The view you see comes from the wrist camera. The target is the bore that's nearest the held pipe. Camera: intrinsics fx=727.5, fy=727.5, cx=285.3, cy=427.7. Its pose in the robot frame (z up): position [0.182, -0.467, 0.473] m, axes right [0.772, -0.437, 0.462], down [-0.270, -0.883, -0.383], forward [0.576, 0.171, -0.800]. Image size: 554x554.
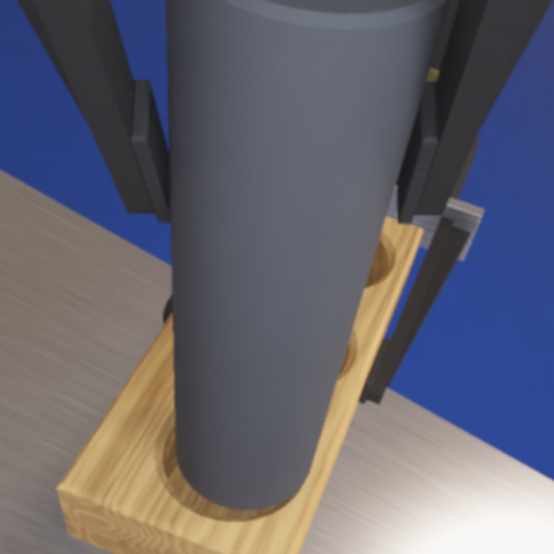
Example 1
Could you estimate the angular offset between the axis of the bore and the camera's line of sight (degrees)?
33
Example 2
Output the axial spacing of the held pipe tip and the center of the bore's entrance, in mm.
3
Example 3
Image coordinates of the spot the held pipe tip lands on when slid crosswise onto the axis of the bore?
x=233, y=446
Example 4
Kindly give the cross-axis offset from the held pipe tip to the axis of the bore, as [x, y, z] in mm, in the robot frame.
[-2.2, 1.5, -1.0]
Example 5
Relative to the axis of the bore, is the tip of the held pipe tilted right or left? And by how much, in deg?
0°
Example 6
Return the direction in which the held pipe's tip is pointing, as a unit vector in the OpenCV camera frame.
[-0.12, 0.54, 0.84]
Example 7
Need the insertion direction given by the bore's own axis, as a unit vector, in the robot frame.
[0.22, -0.31, -0.93]
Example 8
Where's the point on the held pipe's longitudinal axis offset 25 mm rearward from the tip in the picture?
x=253, y=389
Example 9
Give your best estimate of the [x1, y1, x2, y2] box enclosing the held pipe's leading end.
[175, 391, 313, 510]
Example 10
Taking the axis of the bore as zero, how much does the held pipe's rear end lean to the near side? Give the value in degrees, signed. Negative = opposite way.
2
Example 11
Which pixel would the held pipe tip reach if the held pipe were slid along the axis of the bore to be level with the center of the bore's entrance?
x=244, y=454
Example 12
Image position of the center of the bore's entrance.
x=233, y=452
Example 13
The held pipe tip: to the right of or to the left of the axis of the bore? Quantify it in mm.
3 mm right
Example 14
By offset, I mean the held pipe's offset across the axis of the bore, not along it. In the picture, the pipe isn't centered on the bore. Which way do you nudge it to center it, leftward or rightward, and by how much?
Leftward, 3 mm
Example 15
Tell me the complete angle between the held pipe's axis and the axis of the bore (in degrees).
2
